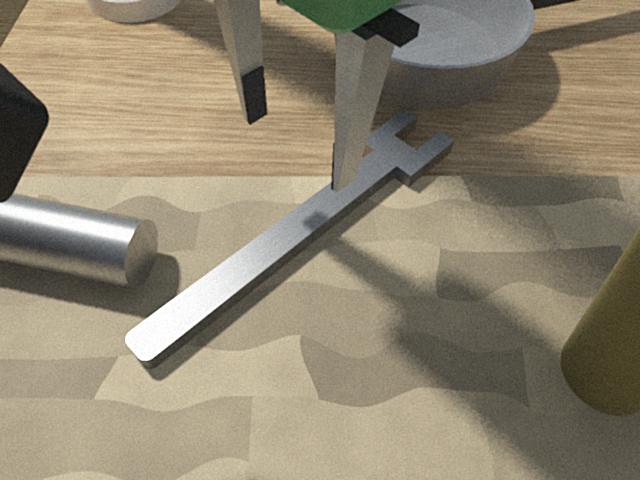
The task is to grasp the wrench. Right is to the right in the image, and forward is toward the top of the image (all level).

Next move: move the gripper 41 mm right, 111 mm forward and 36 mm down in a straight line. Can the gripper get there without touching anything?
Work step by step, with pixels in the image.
Path of the gripper's tip: [297, 150] to [359, 74]
Height above the table: 72 mm to 36 mm
Nothing is in the way.
Answer: Yes.
